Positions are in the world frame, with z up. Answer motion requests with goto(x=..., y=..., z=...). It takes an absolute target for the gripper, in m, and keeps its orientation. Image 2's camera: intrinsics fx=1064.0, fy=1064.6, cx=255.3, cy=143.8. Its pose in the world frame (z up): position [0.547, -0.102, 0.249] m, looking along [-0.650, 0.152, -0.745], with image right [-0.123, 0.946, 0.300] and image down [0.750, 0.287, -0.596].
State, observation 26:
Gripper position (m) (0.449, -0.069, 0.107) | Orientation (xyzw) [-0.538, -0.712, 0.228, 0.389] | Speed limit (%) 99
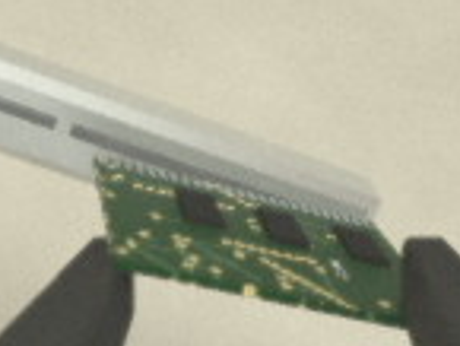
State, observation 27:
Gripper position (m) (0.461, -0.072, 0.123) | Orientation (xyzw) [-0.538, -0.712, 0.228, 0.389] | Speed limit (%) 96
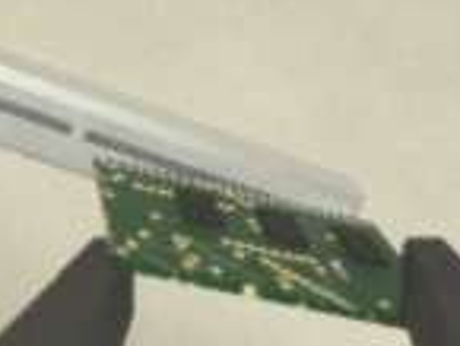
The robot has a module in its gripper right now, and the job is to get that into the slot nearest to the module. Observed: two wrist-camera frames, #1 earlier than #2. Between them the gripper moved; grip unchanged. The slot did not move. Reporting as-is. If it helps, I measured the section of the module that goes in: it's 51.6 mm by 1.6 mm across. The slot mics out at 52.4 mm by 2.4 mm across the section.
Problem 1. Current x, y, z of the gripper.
(0.461, -0.072, 0.123)
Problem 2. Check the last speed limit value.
96%
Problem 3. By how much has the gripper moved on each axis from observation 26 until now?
(0.012, -0.003, 0.016)
